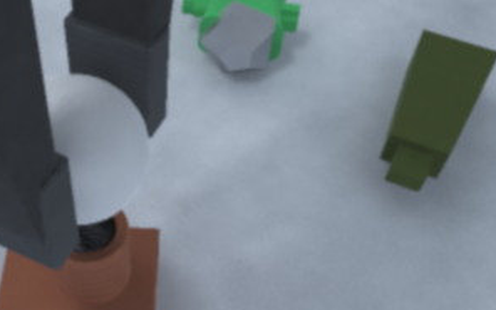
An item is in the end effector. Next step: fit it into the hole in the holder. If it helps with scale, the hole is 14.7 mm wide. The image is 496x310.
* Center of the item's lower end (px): (84, 229)
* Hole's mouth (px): (87, 228)
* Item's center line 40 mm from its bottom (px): (72, 124)
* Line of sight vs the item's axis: 30.2 deg
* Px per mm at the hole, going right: 4.0
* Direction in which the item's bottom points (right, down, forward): [-0.01, 0.45, 0.89]
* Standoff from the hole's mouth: 2.0 mm
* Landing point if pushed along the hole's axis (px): (85, 233)
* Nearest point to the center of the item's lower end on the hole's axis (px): (86, 223)

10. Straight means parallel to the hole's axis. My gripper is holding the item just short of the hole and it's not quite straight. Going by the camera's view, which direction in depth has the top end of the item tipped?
Toward the camera

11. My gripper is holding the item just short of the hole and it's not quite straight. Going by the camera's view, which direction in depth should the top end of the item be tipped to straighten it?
Away from the camera

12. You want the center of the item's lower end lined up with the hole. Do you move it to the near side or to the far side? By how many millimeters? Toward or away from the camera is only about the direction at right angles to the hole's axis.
Far side, 1.6 mm

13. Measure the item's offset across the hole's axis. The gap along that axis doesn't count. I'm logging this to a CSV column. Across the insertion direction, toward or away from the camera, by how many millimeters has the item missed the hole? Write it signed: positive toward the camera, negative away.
1.6
